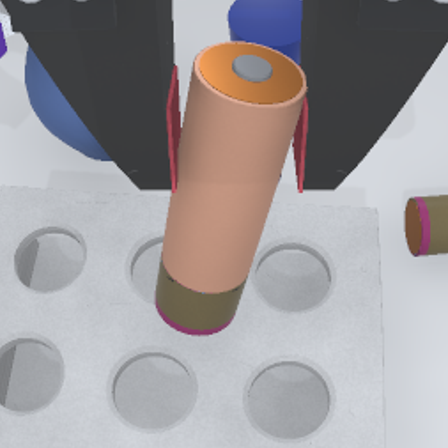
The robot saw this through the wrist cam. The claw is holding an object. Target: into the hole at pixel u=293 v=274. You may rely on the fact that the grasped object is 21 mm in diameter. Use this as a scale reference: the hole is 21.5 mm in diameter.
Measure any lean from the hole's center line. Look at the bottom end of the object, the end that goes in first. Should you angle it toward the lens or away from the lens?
away
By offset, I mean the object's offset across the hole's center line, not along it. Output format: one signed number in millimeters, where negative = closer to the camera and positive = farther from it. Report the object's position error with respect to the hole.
-14.9
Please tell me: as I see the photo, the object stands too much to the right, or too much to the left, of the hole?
Too much to the left
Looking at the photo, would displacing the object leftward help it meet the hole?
No
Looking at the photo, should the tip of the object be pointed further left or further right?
It should be pointed further right.
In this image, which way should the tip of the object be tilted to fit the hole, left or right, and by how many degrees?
Right, 10 degrees
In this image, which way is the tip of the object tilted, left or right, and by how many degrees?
Left, 10 degrees
